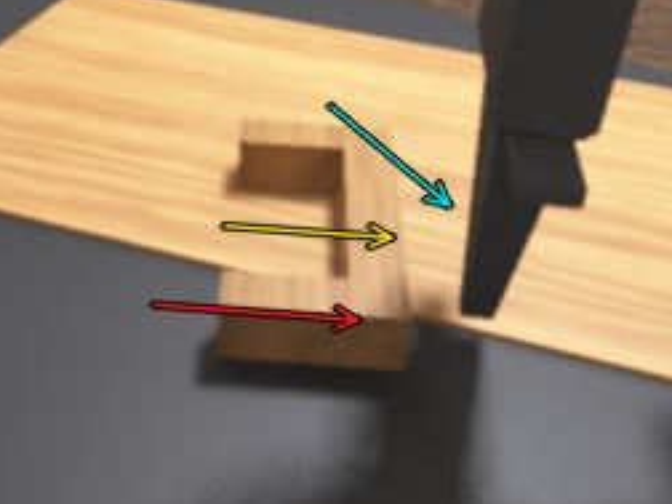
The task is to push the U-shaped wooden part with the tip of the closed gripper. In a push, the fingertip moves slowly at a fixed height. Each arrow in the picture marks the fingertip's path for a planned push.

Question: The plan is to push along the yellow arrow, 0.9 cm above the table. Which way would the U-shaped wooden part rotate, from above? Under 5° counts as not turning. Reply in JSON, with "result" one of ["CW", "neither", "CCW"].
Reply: {"result": "neither"}
